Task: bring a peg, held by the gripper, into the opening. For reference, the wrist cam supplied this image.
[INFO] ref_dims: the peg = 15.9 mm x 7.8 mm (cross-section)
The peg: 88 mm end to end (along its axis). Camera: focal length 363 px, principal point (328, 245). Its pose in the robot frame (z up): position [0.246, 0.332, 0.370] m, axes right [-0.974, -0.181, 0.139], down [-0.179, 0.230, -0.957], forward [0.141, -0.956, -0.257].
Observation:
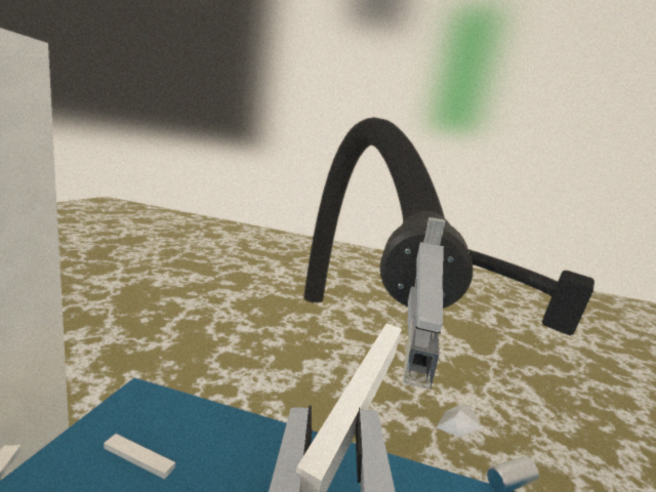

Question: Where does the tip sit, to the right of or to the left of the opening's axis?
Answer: left

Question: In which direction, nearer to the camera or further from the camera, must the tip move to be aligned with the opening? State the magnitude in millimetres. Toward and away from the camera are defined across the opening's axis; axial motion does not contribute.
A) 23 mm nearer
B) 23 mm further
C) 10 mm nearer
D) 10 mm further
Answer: B

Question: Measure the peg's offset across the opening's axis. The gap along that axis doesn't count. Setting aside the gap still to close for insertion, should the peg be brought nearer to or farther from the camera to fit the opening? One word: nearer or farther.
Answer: farther

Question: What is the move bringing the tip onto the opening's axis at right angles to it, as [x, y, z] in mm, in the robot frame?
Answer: [-18.9, -1.2, -20.7]

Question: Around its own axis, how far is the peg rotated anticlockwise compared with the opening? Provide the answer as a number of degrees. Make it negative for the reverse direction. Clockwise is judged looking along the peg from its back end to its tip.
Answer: -2.8

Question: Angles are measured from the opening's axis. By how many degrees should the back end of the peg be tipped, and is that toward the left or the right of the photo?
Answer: 11.0°, toward the right.

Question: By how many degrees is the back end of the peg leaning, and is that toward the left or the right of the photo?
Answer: 11.0°, toward the left.

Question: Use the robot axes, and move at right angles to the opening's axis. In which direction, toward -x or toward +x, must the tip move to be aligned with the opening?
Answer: -x

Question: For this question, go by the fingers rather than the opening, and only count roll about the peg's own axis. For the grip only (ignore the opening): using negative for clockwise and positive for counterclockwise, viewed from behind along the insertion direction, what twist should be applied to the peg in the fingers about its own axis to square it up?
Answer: 8.6°

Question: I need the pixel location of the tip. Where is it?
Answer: (390, 339)

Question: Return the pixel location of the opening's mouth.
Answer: (420, 369)

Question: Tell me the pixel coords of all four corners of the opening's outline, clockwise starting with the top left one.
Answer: (414, 353), (433, 358), (426, 385), (408, 380)

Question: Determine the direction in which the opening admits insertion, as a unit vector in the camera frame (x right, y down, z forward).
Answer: [0.25, -0.32, 0.91]

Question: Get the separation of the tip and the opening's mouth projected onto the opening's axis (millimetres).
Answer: 11 mm

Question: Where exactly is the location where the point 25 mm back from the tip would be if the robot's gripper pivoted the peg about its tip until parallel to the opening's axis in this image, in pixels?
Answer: (385, 371)

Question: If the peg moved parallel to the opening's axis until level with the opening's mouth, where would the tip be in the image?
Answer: (392, 328)
